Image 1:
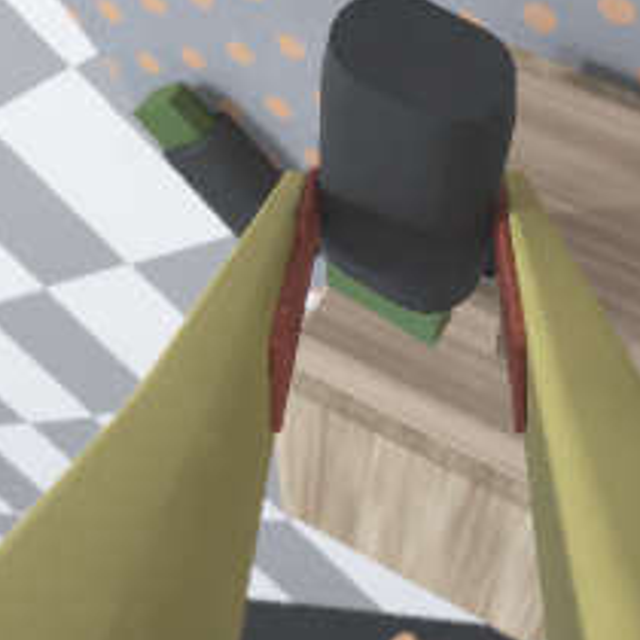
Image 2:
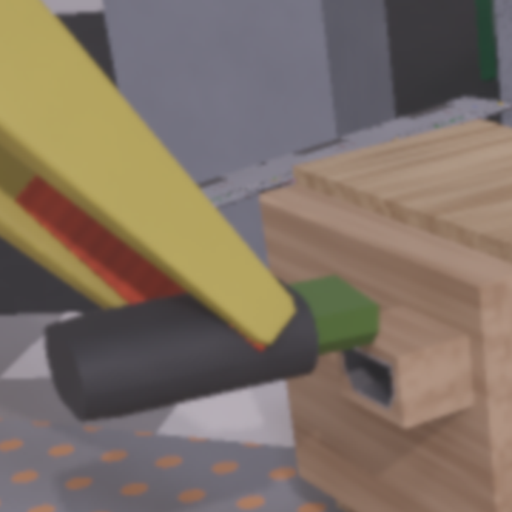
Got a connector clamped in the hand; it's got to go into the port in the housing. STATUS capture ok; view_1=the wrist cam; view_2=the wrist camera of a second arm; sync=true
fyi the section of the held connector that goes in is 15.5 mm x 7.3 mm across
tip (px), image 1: [394, 293]
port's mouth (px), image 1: [450, 233]
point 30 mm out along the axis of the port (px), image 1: [460, 83]
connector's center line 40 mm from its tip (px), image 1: [416, 108]
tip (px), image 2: [358, 310]
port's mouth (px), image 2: [368, 376]
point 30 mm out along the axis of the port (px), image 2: [207, 428]
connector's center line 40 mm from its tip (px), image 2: [122, 360]
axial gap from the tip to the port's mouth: 1 mm
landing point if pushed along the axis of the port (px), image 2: [366, 308]
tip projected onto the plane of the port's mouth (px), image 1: [394, 300]
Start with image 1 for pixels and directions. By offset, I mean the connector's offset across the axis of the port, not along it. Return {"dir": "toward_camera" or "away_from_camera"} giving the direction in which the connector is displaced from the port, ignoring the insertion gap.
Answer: {"dir": "toward_camera"}
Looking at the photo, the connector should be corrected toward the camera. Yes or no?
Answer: No
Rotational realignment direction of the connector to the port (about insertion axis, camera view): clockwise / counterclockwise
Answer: counterclockwise
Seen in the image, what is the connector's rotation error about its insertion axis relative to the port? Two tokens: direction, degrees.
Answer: clockwise 4
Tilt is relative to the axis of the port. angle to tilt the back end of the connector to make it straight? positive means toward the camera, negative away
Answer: -4°
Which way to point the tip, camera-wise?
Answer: Toward the camera.
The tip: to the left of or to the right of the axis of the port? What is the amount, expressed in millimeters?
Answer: left, 7 mm
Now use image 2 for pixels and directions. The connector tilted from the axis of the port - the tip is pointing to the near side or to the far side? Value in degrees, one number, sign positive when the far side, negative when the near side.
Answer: -3
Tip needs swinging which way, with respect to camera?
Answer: Away from the camera.
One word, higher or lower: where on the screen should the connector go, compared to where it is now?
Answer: lower
